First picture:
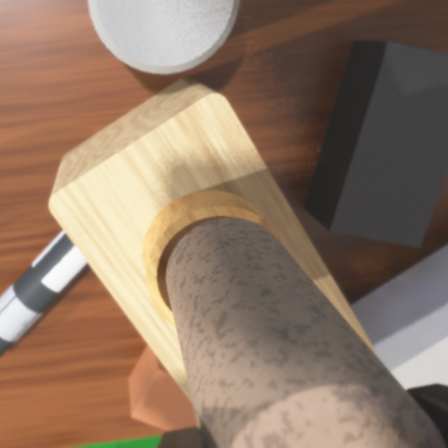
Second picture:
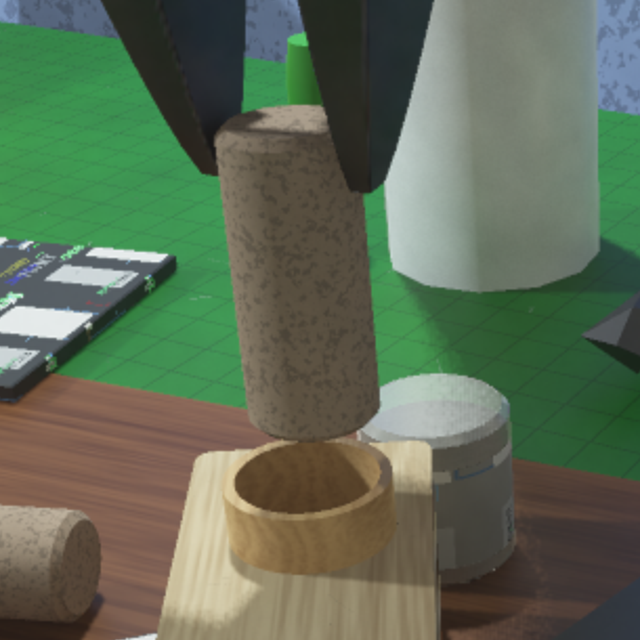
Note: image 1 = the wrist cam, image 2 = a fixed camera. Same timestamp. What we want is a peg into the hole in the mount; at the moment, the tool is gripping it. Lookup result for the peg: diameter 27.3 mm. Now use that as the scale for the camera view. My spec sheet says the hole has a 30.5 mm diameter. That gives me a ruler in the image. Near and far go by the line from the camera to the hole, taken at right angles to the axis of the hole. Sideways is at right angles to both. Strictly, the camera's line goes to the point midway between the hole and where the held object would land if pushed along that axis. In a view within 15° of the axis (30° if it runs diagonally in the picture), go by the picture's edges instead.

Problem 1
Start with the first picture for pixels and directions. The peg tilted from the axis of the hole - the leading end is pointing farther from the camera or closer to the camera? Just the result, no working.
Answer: farther
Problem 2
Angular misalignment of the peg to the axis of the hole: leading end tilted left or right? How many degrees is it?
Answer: 0 deg
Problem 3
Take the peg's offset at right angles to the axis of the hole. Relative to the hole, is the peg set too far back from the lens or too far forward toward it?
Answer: Too far forward toward the lens, 5.4 mm.
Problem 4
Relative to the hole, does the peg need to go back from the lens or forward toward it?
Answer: Back from the lens, 5.4 mm.
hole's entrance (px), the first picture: (217,273)
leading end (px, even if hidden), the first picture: (225,272)
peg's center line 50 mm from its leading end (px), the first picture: (301,425)
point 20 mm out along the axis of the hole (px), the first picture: (237,315)
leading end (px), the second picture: (315,417)
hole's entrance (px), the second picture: (307,476)
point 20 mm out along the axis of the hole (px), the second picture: (298,390)
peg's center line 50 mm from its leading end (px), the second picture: (292,185)
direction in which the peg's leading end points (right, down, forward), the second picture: [0.03, 0.89, 0.46]
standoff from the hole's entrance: 11.0 mm
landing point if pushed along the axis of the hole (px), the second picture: (320,463)
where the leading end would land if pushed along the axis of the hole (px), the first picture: (215,252)
